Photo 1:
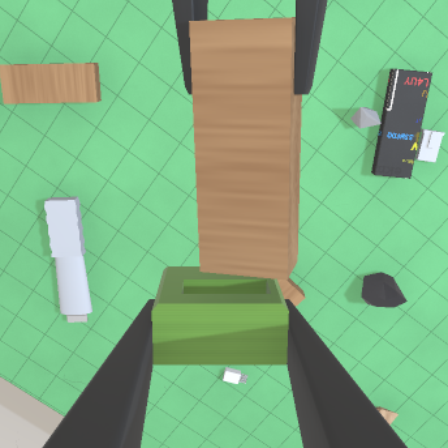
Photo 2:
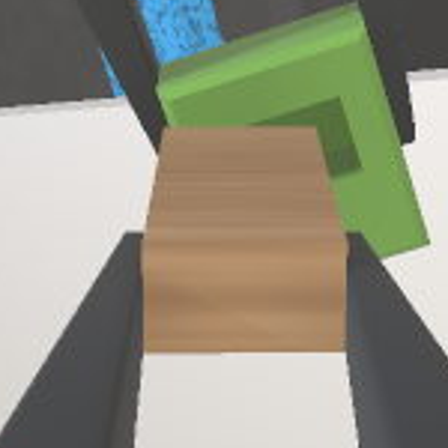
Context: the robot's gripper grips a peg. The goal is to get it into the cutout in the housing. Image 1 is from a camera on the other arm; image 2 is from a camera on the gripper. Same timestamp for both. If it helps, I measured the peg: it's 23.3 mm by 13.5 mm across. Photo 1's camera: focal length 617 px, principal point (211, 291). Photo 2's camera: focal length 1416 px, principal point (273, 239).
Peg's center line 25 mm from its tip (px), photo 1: (248, 173)
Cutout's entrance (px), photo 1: (225, 286)
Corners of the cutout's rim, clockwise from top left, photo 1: (183, 279), (266, 279), (271, 294), (181, 294)
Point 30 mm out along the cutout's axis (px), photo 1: (226, 175)
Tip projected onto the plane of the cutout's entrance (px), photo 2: (239, 154)
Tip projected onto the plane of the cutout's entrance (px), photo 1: (249, 289)
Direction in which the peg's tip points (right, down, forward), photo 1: [0.03, 0.91, 0.41]
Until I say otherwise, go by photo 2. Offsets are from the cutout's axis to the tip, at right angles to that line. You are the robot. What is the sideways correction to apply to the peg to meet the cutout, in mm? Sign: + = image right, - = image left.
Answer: +7 mm
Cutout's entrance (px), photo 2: (281, 157)
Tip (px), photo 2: (239, 169)
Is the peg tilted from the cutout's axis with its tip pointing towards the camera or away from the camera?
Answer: Away
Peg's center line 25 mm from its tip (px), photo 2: (241, 213)
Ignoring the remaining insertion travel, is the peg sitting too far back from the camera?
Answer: No.
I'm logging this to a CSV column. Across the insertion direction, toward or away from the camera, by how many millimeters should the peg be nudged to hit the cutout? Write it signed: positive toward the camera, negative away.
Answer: -1
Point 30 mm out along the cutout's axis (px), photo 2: (290, 233)
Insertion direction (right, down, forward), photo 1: [0.00, 0.96, 0.30]
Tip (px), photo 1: (249, 266)
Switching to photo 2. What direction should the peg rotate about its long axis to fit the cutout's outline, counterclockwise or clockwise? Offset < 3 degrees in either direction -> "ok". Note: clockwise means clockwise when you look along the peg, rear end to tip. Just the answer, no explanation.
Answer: Counterclockwise
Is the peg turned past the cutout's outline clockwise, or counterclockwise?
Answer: clockwise
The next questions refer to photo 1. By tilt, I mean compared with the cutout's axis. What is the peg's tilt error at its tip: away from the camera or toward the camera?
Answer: The tip is off by 7° away from the camera.
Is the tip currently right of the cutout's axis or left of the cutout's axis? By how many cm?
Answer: Right, 0.6 cm
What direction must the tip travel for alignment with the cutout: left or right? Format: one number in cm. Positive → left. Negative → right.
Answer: 0.6
